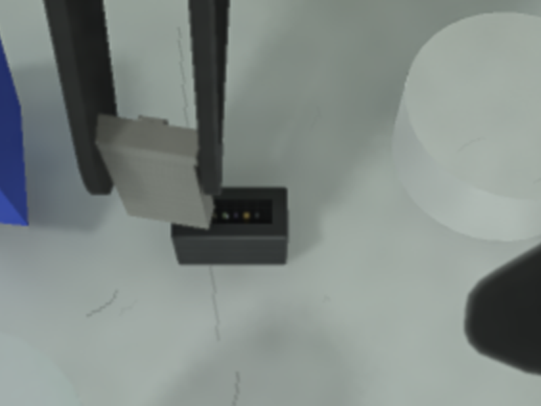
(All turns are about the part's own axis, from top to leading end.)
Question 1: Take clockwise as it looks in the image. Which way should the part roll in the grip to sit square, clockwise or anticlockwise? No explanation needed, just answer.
Anticlockwise
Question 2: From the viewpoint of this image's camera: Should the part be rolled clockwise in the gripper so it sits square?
No
